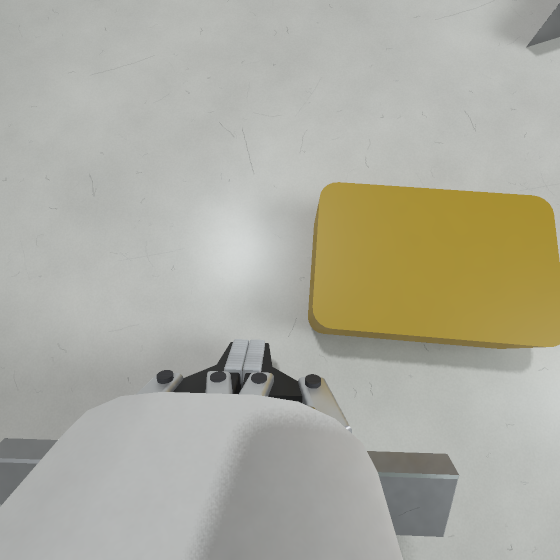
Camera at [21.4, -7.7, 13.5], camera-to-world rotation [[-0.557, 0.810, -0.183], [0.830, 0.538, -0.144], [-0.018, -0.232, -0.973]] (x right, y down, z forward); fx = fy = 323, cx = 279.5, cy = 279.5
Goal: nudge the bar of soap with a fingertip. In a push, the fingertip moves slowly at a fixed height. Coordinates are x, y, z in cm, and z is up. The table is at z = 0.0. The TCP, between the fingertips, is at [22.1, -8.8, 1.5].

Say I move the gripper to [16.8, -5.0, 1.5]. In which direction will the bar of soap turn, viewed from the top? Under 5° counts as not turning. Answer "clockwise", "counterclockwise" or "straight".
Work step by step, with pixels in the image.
The push goes from [249, 357] to [414, 295].
In the image, it goes mostly right.
The center of mass is at [422, 268].
The push's line passes below the center of mass.
Pushing right, below the center of mass, turns it counterclockwise.
Answer: counterclockwise

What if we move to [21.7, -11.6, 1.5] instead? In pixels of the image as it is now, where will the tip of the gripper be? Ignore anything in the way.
[195, 304]
